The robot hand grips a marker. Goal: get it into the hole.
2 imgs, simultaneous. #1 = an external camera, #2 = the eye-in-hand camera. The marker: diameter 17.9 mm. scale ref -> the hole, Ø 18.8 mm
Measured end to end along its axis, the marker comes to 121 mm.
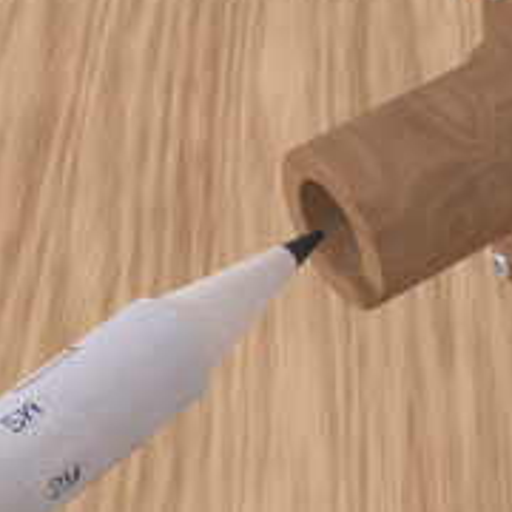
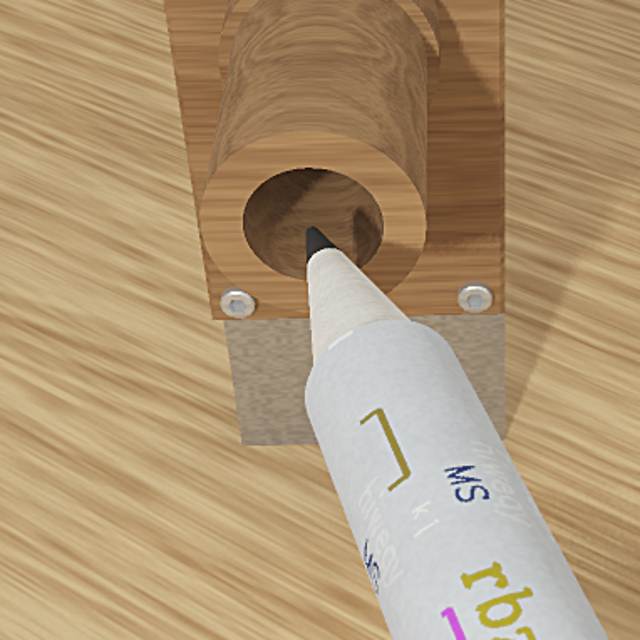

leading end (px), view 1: (320, 233)
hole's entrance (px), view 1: (330, 230)
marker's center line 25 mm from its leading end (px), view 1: (218, 310)
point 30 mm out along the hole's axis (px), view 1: (175, 311)
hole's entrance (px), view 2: (313, 226)
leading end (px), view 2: (312, 232)
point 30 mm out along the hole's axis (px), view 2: (298, 377)
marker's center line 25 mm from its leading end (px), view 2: (357, 332)
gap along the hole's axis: 1.9 mm
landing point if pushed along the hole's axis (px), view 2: (312, 223)
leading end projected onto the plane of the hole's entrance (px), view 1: (329, 228)
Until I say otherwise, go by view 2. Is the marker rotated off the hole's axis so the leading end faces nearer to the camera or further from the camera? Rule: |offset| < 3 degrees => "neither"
further
